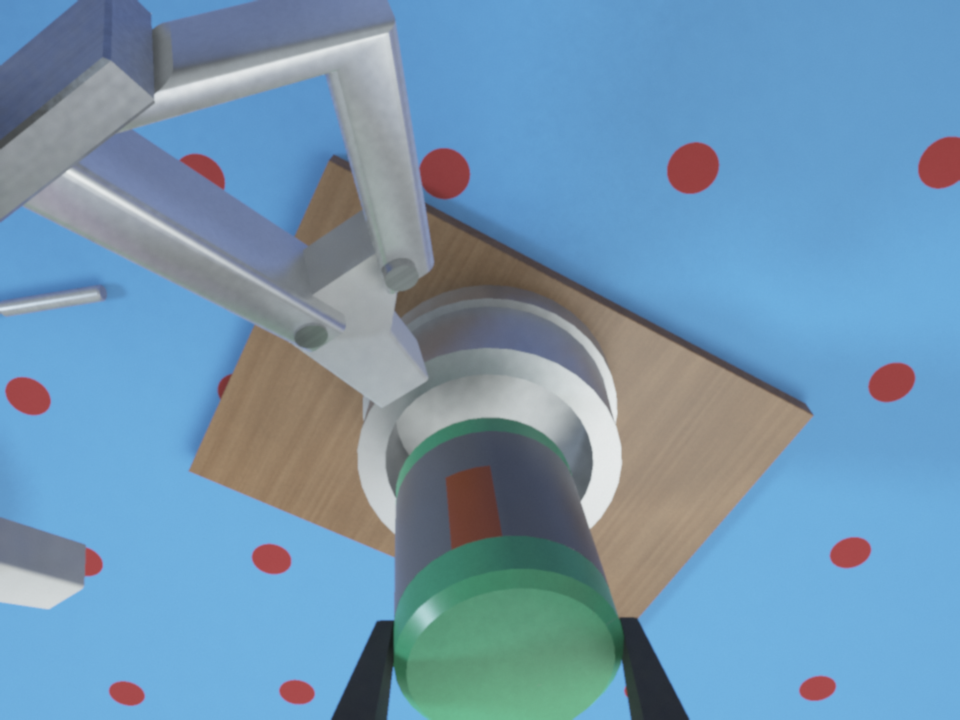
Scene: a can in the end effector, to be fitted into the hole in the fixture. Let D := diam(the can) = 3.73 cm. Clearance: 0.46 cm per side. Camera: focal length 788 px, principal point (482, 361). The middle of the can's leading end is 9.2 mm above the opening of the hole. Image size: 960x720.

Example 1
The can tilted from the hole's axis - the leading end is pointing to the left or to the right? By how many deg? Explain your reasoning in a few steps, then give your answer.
Leading end at (483, 487)
30 mm back along its center line: (499, 586)
If it were straight, that would be at (482, 588)
The difference has a component of 17.1 px to the right
At about 5.58 px/mm, that's 17.1 / 5.58 = 3.1 mm
Its back end leans asin(3.1 / 30) = 6° that way, so its leading end points to the left
Answer: Left, 6 deg
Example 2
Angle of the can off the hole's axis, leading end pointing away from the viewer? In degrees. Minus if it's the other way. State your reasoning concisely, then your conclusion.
Leading end at (483, 487)
30 mm back along its center line: (499, 586)
If it were straight, that would be at (482, 588)
The difference has a component of 1.0 px toward the viewer
At about 4.23 px/mm, that's 1.0 / 4.23 = 0.2 mm
Its back end leans asin(0.2 / 30) = 0° that way
Answer: 0
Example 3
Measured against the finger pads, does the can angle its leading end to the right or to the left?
Left
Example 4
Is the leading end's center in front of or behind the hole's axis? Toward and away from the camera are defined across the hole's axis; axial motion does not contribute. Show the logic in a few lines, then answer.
Leading end at (483, 487), hole at (489, 466)
Gap along the axis ≈ 9.2 mm
Pushed straight in, it lands at (484, 463)
Its miss has a component of 2.9 px toward the viewer
Scale that way ≈ 3.71 px/mm
Offset = 2.9 / 3.71 = 0.8 mm
Answer: In front
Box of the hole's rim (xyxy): [385, 375, 592, 546]
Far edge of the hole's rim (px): (488, 547)
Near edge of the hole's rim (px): (490, 374)
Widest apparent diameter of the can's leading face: 156 px
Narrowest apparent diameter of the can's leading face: 127 px
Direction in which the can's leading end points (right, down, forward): [-0.09, -0.45, 0.89]
